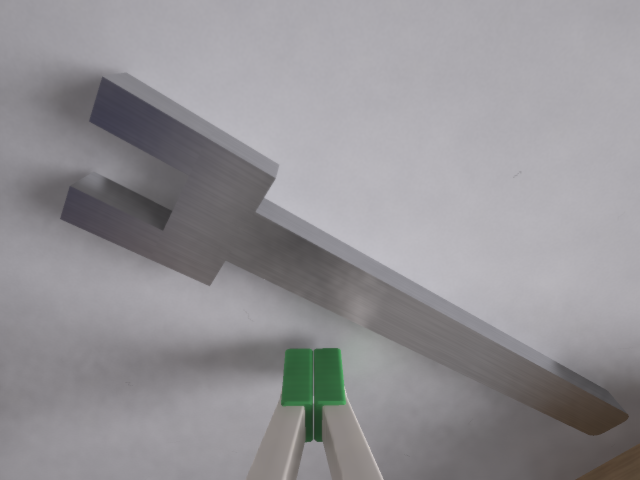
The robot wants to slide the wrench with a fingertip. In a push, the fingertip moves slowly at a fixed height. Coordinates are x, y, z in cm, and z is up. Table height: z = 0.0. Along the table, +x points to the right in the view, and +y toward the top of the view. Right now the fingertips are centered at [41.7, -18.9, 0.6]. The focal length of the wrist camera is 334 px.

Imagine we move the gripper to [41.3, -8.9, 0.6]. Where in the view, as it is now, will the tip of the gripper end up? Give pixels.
[289, 51]

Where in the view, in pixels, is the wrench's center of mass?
[396, 307]

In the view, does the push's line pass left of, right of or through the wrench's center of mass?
Left of it

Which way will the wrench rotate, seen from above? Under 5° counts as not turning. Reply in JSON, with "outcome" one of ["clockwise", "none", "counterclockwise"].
{"outcome": "clockwise"}
